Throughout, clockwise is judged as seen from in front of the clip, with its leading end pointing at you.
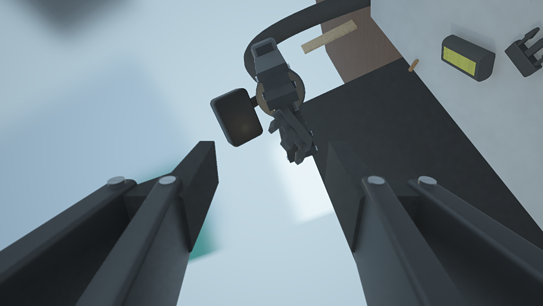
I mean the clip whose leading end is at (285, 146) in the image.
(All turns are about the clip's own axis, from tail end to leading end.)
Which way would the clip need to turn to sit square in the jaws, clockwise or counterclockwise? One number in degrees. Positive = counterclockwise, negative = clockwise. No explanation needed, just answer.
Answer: -19
